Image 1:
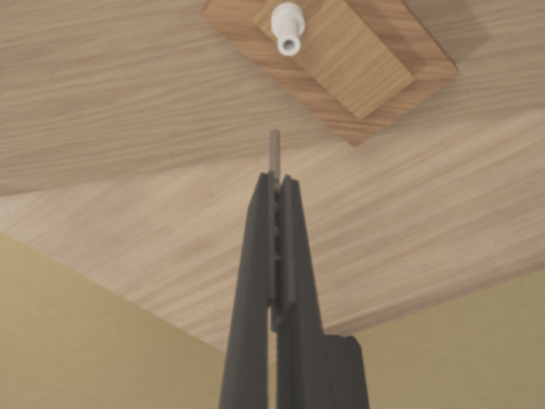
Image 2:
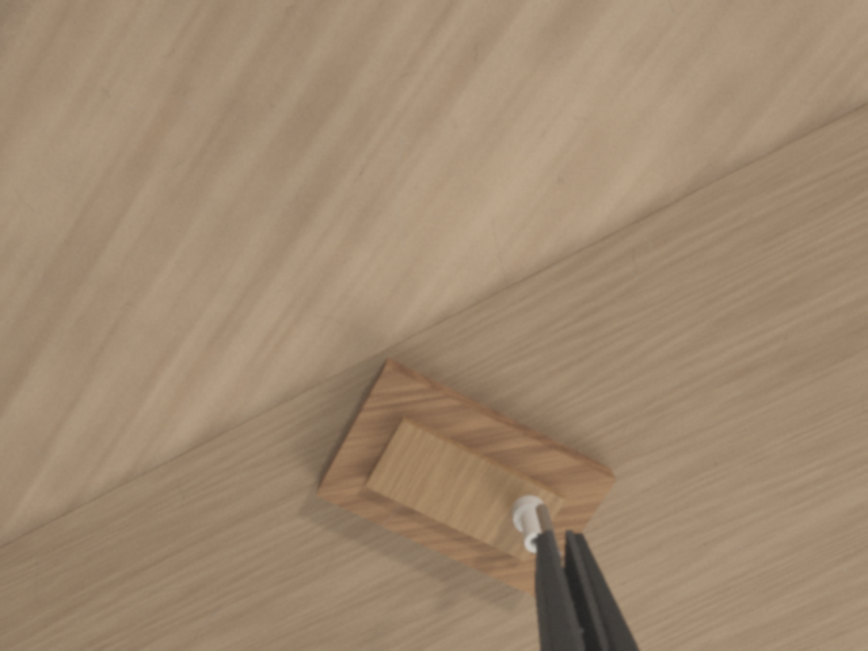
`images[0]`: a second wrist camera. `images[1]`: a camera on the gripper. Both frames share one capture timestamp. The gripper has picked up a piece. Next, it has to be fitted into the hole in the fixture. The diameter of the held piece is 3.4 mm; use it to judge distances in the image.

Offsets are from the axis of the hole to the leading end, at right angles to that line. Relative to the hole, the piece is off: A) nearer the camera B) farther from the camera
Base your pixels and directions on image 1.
B
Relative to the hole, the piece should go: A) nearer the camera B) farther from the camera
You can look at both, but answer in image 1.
A
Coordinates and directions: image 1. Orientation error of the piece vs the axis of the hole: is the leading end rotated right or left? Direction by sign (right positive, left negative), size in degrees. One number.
0
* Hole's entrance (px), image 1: x=288, y=45
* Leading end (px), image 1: x=274, y=132
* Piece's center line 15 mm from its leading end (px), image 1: x=274, y=164
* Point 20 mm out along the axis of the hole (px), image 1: x=290, y=80
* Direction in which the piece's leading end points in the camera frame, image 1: [0.01, -0.73, 0.69]
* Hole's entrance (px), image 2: x=536, y=542
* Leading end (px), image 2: x=541, y=508
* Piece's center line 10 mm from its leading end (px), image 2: x=547, y=528
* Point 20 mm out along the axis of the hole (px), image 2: x=545, y=583
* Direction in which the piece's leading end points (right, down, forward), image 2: [-0.01, -0.29, 0.96]
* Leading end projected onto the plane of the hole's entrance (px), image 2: x=533, y=478
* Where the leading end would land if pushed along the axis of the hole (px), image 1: x=274, y=102
